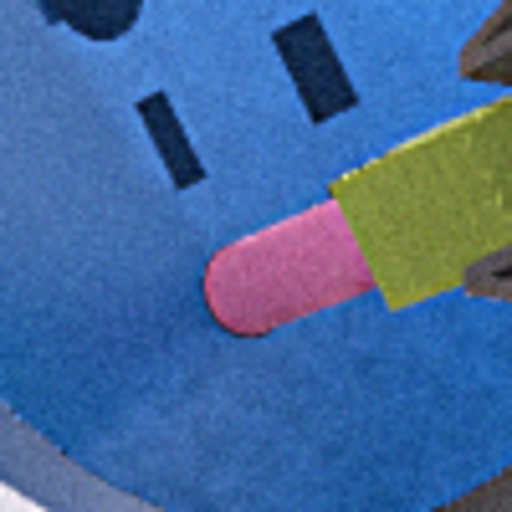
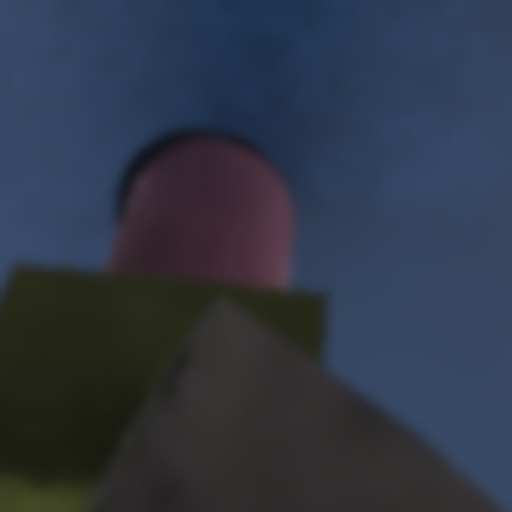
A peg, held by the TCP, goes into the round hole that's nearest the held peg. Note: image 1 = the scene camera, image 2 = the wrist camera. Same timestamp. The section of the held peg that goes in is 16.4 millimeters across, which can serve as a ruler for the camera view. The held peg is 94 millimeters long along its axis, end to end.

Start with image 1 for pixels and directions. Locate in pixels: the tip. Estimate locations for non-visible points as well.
(243, 290)
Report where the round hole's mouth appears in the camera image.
(245, 290)
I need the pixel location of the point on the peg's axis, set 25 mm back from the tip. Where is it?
(317, 259)
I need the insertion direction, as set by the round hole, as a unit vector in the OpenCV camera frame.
[-0.55, 0.27, 0.79]
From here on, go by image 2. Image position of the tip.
(211, 218)
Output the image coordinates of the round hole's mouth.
(201, 211)
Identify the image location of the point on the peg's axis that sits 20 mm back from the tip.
(196, 281)
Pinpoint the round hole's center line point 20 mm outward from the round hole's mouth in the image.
(186, 272)
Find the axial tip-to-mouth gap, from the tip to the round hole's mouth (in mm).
1.2
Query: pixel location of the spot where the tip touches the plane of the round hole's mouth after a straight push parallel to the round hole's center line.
(212, 215)
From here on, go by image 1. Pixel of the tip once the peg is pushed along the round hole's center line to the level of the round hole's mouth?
(240, 291)
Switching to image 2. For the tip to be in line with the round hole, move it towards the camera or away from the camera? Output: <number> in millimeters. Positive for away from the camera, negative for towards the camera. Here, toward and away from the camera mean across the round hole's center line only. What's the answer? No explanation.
-0.1
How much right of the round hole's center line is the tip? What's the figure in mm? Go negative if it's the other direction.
1.1
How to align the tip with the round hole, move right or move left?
left
